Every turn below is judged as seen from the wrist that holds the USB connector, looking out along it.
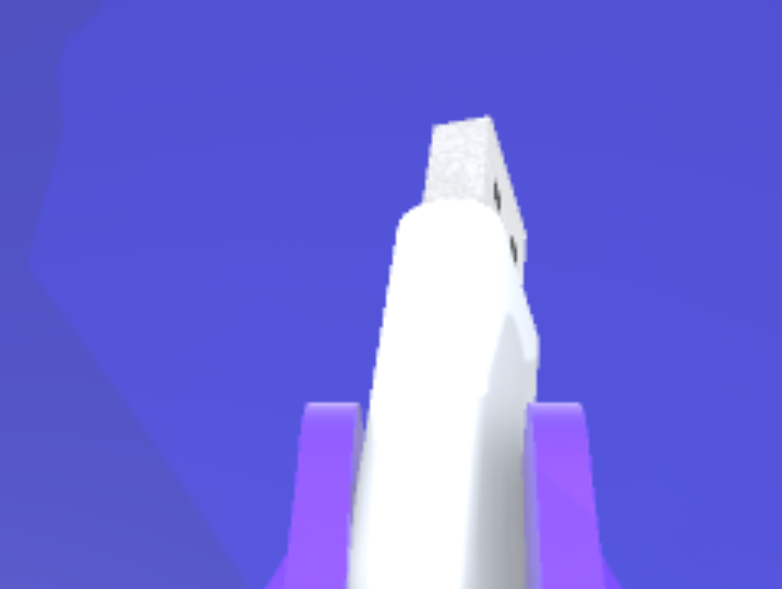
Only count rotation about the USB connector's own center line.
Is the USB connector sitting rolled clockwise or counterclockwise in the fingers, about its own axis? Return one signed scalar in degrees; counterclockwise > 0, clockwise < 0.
+15.0
